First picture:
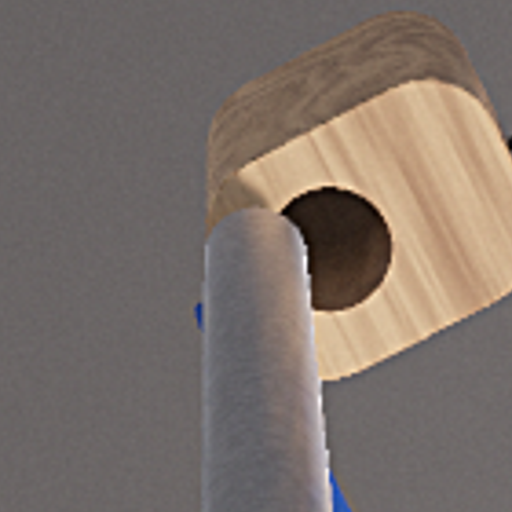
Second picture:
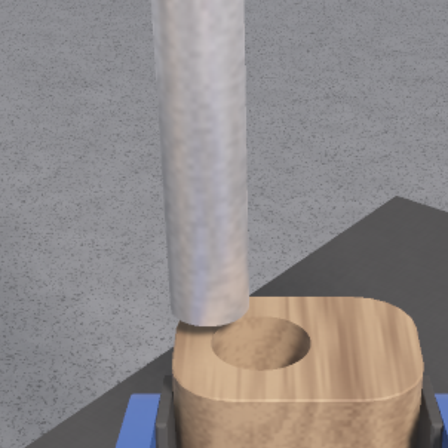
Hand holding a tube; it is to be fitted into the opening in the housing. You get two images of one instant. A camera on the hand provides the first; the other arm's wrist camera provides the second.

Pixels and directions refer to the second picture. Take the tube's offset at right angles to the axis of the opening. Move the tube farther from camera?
No

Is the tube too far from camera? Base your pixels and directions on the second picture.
Yes

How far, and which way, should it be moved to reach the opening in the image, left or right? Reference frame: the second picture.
6.5 mm right

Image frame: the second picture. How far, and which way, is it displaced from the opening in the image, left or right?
6.5 mm left
